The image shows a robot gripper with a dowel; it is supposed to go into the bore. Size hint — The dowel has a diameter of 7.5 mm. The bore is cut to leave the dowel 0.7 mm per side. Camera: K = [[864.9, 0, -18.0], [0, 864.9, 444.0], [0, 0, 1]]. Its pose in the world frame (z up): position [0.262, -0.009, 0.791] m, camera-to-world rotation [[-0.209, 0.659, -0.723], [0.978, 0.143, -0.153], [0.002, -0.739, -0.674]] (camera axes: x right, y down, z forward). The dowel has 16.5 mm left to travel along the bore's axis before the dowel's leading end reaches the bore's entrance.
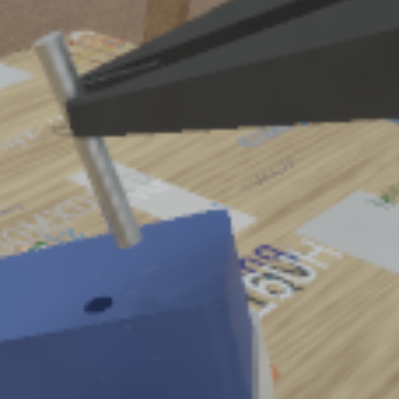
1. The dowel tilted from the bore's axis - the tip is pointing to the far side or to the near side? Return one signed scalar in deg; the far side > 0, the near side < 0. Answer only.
-2

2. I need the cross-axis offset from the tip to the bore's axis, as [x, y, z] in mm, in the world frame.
[2.2, -12.5, -4.9]

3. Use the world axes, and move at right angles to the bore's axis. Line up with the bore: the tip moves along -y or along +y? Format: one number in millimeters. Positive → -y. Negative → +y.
13

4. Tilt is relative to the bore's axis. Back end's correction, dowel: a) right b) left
a

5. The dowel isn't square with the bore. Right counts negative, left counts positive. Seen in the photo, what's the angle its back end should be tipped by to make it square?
-5°

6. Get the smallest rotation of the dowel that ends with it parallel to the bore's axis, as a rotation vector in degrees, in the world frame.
[-6, 1, 0]

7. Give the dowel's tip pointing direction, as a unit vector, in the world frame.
[0.02, 0.45, -0.89]
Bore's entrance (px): (98, 305)
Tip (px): (129, 241)
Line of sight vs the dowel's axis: 67°
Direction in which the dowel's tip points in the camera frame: [0.43, 0.74, 0.51]
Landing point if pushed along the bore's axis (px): (143, 291)
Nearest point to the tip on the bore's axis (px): (81, 255)
